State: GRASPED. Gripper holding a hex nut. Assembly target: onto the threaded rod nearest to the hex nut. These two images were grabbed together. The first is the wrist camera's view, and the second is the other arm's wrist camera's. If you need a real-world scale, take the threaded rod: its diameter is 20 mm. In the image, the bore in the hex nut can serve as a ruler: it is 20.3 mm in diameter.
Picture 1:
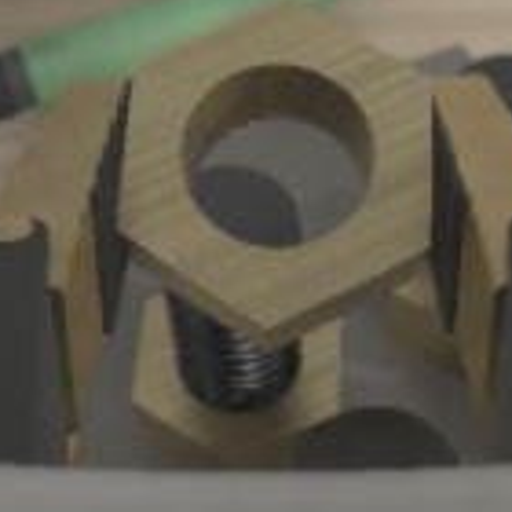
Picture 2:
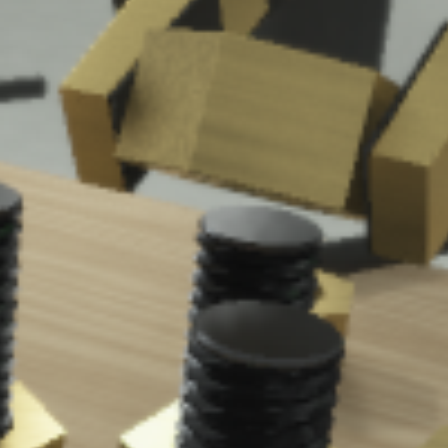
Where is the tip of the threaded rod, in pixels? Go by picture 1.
[226, 219]
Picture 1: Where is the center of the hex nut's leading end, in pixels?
[278, 198]
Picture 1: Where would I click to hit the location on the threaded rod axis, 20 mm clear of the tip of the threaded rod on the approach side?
[218, 122]
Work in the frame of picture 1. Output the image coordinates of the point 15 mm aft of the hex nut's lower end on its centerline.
[278, 159]
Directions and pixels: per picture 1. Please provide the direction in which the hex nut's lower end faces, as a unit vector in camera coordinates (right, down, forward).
[0.00, 0.45, 0.89]
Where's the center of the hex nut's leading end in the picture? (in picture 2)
[255, 194]
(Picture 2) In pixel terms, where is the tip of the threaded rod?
[268, 328]
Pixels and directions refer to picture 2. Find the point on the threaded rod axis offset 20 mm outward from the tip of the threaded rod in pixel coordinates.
[288, 174]
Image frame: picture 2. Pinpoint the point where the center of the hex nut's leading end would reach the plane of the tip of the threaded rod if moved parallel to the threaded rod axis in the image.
[242, 298]
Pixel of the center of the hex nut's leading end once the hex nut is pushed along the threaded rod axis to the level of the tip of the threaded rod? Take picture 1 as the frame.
[279, 263]
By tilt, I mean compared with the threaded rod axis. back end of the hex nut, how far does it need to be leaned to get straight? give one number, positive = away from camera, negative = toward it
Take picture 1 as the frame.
+19.9°
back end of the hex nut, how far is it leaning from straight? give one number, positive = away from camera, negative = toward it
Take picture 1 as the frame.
-19.9°
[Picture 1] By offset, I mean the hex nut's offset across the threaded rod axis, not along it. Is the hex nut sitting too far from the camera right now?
No
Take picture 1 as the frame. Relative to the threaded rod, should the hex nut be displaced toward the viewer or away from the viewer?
Away from the viewer
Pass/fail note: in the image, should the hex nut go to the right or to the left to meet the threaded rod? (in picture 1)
To the left
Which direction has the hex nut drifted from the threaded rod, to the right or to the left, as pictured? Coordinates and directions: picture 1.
It has drifted to the right.
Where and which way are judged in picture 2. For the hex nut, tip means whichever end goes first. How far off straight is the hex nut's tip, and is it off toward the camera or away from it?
18.8°, toward the camera
